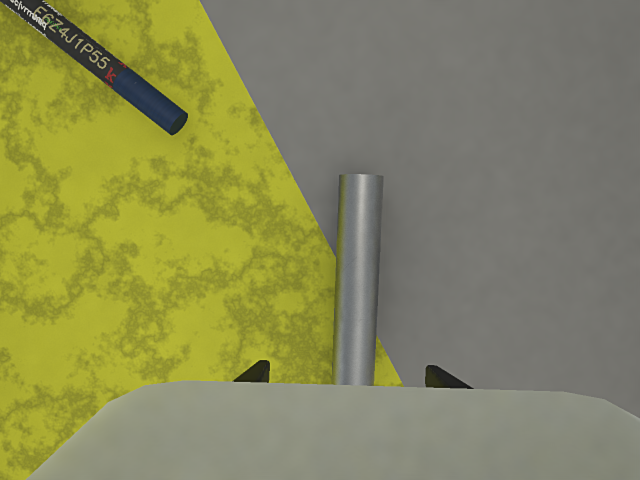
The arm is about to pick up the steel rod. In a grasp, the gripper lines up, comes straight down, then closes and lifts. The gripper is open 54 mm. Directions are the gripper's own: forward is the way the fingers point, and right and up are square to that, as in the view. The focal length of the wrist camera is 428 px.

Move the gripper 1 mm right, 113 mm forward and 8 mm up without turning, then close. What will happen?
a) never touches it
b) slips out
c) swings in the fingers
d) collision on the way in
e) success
e

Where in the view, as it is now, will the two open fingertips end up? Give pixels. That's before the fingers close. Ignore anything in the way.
(294, 285) and (383, 287)

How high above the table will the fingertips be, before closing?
7 mm
